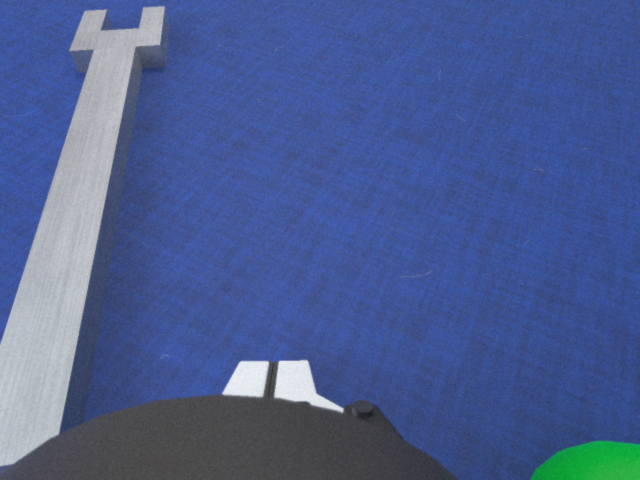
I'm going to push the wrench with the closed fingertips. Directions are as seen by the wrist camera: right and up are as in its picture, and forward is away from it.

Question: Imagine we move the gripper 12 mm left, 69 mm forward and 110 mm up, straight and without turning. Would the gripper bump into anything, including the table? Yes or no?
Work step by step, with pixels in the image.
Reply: Path of the gripper's tip: [274, 381] to [262, 79]
Height above the table: 7 mm to 23 mm
Nothing is in the way.
Answer: No
